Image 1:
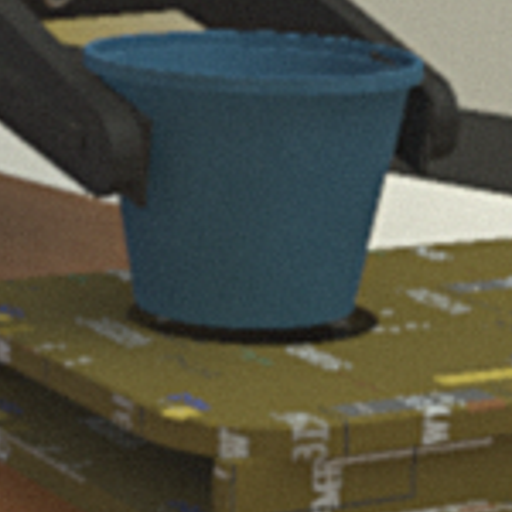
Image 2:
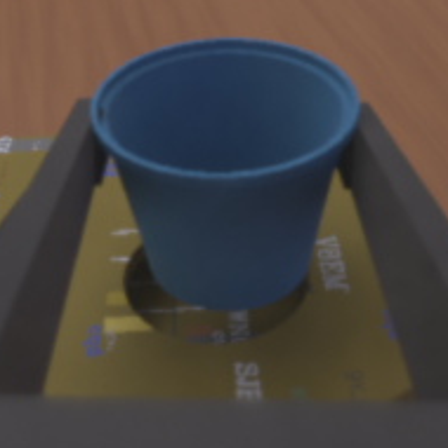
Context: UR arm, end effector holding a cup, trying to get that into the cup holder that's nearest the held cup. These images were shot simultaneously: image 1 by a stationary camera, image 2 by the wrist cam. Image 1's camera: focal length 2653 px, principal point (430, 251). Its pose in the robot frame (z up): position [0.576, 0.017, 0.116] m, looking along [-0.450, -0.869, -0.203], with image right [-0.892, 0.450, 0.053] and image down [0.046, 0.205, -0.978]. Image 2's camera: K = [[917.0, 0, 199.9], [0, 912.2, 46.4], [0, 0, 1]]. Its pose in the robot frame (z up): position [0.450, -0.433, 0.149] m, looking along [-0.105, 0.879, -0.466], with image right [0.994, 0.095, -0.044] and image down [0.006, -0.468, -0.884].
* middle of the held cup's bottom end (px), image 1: (244, 302)
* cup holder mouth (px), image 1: (253, 315)
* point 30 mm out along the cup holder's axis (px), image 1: (261, 96)
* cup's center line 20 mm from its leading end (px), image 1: (250, 155)
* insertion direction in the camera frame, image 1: [-0.05, 0.98, 0.20]
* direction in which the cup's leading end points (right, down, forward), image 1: [-0.05, 0.98, 0.20]
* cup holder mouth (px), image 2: (215, 273)
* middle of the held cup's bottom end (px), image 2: (229, 253)
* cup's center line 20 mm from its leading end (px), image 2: (226, 164)
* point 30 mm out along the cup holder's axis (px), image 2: (209, 137)
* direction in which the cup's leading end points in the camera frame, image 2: [0.04, 0.88, 0.47]
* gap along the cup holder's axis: 0.26 cm
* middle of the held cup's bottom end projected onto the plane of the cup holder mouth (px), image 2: (230, 264)
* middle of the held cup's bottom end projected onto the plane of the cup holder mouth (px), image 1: (244, 321)
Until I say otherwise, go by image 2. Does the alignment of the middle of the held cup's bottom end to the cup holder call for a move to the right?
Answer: no
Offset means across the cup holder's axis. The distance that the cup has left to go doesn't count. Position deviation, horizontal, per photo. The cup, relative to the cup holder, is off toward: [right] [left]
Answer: Right
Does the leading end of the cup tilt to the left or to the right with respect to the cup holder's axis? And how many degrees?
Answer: 0°
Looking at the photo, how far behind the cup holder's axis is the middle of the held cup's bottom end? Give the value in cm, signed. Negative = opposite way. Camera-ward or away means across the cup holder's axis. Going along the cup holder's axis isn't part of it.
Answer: 0.23
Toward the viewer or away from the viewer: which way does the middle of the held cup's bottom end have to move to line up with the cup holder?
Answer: toward
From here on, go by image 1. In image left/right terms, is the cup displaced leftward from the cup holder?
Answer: Yes
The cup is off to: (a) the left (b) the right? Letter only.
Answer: a
